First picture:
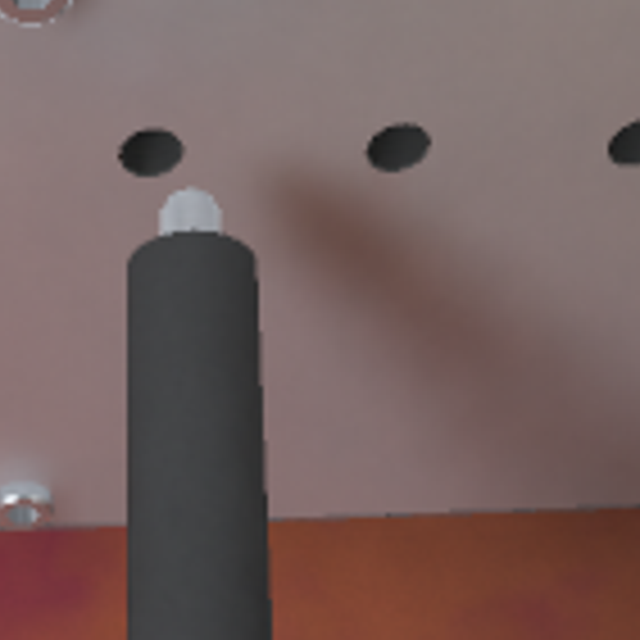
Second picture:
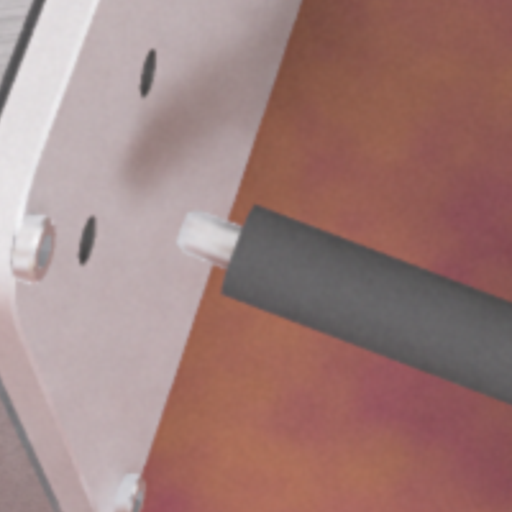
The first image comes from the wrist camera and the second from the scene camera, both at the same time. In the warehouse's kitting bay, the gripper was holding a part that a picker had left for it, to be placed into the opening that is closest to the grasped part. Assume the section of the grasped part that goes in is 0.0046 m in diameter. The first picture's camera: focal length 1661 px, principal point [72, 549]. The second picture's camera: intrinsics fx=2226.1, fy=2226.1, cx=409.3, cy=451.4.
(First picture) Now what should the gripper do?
Tilt the part's tail end 6° right and 9° to the near side, pivoting on its tip. Shift the part 2.5 mm left and 4.2 mm to the far side. Then guide it straight in.
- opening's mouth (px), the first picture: [151, 153]
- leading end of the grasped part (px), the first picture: [190, 202]
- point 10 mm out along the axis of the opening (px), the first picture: [163, 241]
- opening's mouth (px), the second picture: [87, 240]
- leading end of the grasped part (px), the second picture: [183, 228]
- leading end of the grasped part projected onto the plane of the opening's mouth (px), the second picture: [86, 205]
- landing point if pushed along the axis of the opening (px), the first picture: [176, 110]
